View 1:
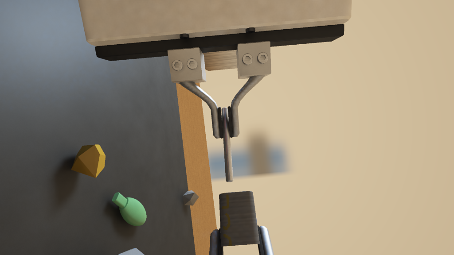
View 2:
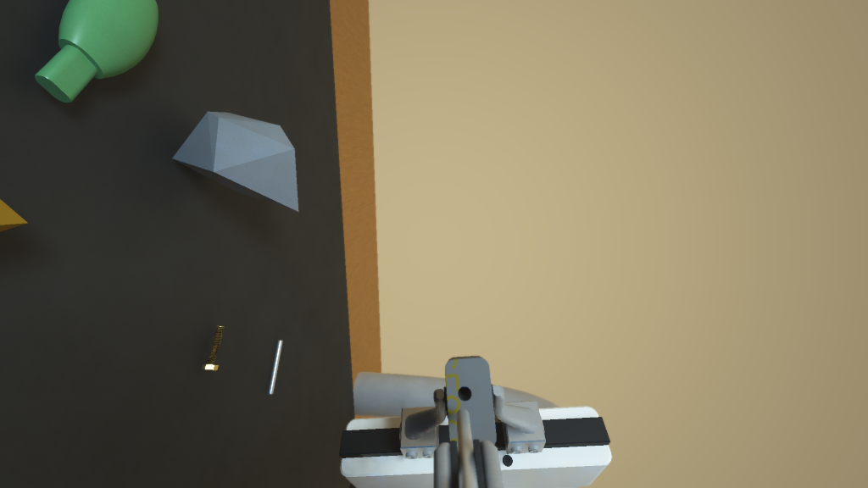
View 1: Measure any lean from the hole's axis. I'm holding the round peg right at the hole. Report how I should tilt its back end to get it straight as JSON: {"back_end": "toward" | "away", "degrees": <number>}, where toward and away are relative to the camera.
{"back_end": "away", "degrees": 11}

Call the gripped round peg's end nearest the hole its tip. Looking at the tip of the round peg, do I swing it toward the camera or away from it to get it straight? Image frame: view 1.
Toward

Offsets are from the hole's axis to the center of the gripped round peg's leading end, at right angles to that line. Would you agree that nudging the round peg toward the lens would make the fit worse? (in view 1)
Yes

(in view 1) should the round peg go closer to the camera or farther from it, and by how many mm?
farther from the camera, 5.4 mm

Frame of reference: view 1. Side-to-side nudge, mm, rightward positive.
1.3 mm
